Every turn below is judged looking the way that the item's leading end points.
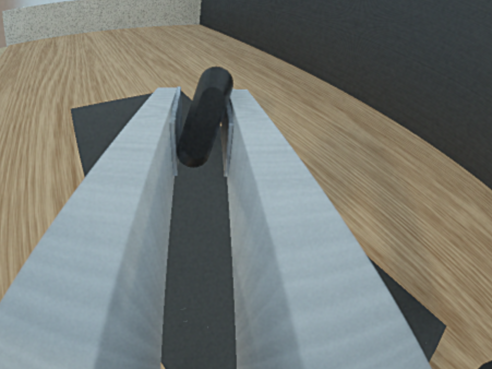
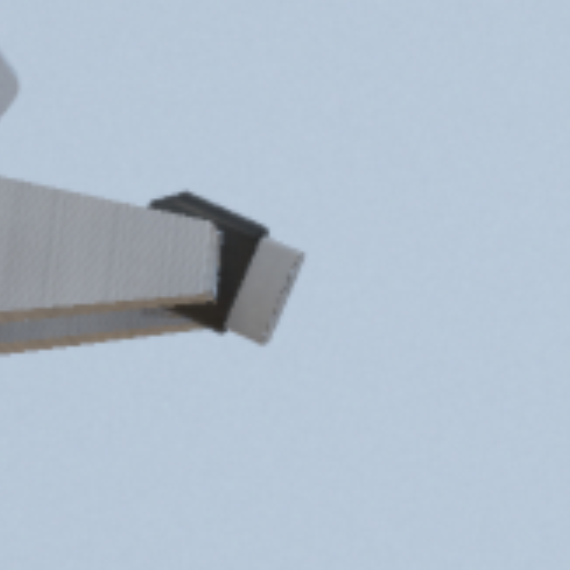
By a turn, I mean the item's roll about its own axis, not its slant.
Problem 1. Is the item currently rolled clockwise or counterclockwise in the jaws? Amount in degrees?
clockwise, 17°
